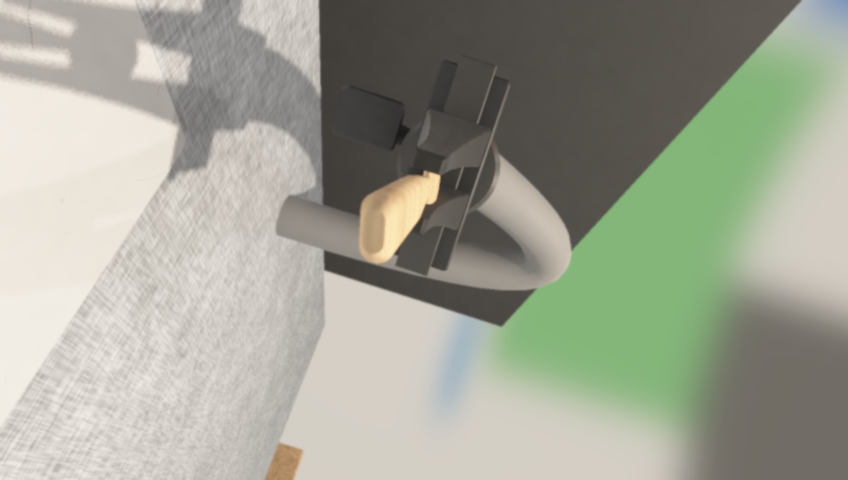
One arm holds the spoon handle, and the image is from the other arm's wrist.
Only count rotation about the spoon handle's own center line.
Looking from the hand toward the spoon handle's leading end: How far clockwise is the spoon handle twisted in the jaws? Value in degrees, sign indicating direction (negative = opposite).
13
